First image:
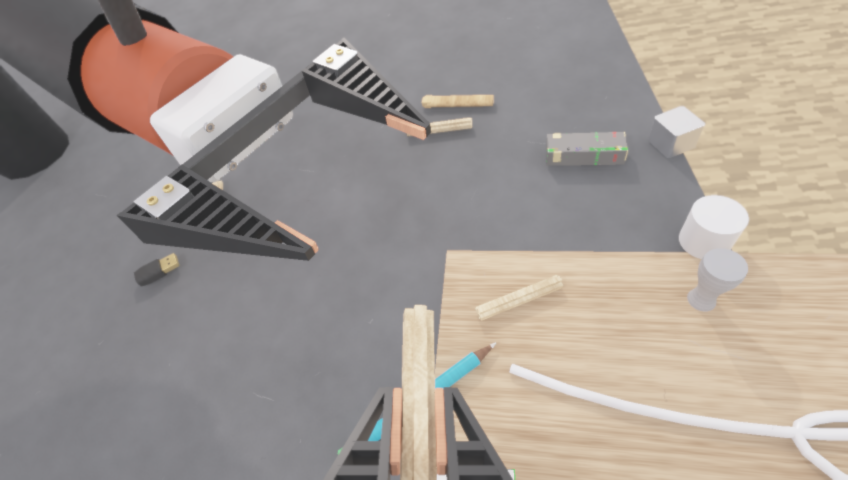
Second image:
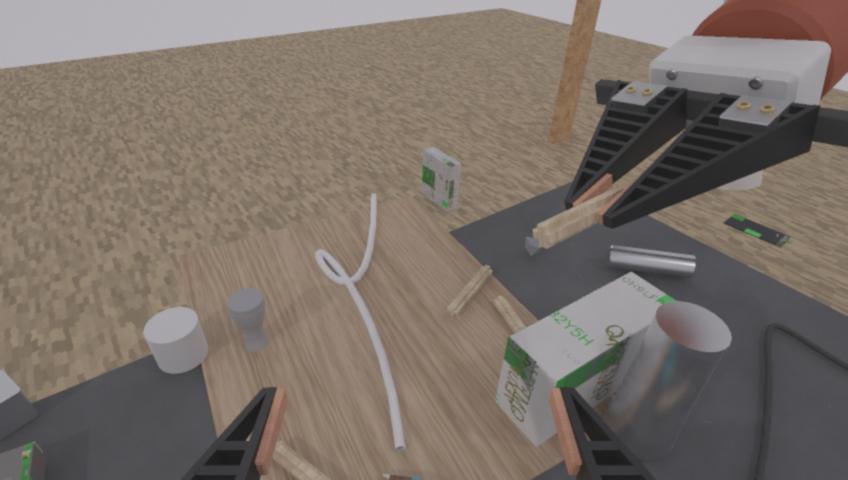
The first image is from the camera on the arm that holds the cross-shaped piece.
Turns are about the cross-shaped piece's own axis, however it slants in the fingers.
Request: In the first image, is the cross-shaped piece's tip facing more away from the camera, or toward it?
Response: away

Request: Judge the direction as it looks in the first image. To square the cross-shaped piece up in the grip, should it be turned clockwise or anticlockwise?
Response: anticlockwise

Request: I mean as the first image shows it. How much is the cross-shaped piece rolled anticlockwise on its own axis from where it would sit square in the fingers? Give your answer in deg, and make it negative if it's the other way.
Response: -9.6

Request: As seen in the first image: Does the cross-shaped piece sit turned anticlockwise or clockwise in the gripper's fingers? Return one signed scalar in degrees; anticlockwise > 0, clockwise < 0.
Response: -9.6
